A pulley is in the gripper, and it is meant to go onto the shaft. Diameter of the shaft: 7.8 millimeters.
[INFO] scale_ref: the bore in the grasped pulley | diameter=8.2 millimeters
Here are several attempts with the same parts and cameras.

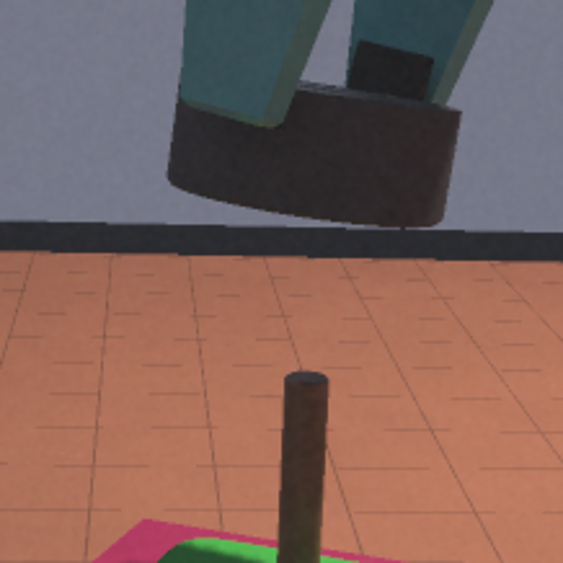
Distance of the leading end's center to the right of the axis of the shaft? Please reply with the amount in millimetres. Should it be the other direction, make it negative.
-1.8

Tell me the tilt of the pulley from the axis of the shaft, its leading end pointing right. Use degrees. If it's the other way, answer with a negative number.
-6

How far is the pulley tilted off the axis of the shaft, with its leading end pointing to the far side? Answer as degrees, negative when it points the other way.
-4

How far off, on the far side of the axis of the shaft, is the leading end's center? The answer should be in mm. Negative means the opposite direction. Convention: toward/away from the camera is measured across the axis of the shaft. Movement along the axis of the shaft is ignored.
+5.3
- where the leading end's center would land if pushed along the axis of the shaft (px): (297, 367)

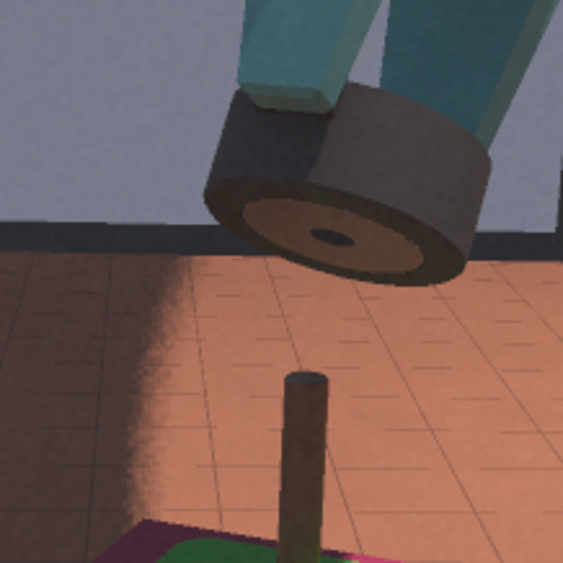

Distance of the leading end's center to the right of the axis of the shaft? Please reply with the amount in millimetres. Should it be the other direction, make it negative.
+3.2

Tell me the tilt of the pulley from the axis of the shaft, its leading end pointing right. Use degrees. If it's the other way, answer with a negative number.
-13

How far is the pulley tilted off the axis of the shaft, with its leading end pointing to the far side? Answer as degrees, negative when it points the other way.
-29

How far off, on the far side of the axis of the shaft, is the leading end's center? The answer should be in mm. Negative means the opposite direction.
+10.7
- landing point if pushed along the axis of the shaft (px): (326, 360)

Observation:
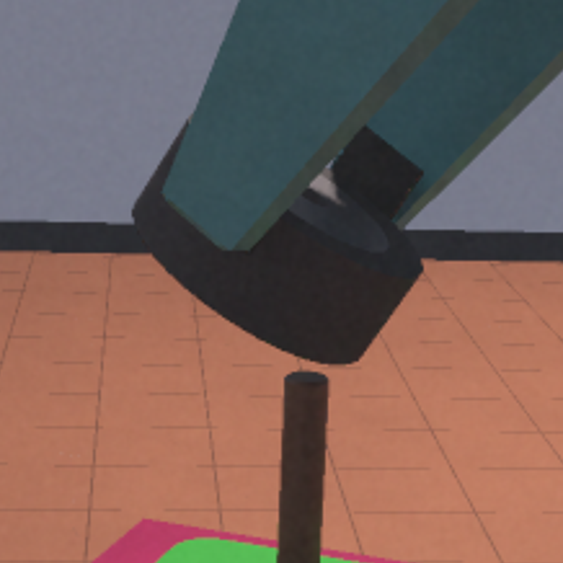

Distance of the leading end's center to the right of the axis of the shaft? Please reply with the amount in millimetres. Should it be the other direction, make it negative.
-10.9

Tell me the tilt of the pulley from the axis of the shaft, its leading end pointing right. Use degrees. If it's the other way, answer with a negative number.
-31

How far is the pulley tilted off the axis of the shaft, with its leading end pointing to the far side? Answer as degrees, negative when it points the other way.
+7

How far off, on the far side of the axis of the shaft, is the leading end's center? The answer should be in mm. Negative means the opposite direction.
+6.7
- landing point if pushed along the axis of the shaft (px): (245, 363)

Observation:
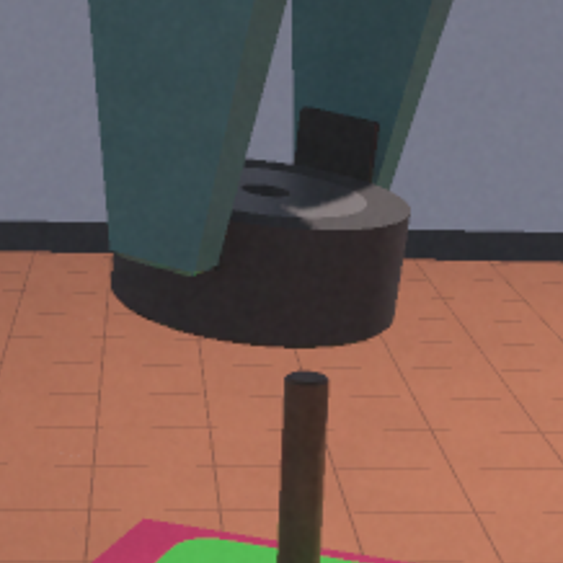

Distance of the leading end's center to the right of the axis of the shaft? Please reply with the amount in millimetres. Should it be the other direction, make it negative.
-9.7

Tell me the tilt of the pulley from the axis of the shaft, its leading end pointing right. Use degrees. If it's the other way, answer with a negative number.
-5

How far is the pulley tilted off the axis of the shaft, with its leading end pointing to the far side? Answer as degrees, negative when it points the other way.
+3

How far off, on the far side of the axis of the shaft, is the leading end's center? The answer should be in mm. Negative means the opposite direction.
-5.3
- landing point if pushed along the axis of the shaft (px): (249, 382)

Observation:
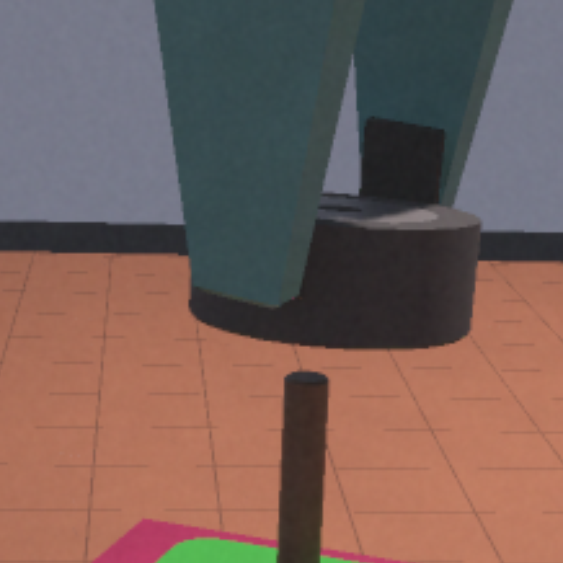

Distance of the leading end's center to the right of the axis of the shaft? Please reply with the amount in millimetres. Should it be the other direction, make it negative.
+3.3

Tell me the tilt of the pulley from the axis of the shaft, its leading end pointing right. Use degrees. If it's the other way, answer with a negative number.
-2

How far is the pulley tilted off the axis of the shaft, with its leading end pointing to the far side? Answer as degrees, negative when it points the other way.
-4

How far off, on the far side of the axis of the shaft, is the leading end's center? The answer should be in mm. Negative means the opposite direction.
-3.0
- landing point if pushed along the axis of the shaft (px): (326, 382)
